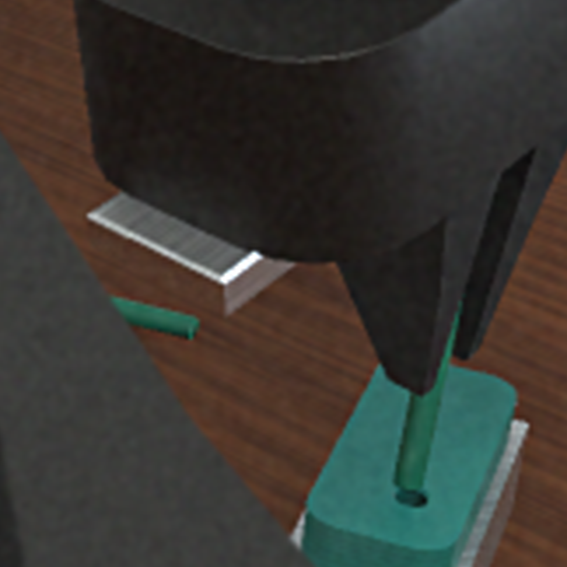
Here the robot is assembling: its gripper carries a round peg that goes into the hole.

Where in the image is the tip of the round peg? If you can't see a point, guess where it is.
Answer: x=407, y=486

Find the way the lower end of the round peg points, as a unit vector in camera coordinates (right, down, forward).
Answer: [-0.07, 0.91, 0.41]

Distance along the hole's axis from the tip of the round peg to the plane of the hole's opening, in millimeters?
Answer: 1 mm

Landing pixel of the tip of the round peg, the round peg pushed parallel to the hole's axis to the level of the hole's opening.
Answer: x=406, y=492

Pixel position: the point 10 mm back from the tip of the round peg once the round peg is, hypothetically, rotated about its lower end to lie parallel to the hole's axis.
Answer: x=416, y=430

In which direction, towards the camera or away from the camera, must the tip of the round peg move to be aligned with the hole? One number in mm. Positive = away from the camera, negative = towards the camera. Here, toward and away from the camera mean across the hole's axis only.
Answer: -1

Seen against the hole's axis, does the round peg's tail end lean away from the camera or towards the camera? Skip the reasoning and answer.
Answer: away

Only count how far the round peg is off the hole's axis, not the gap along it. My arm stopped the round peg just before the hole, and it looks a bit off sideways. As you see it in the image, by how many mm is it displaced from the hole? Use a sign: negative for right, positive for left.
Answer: +1 mm

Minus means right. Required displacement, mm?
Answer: -1 mm
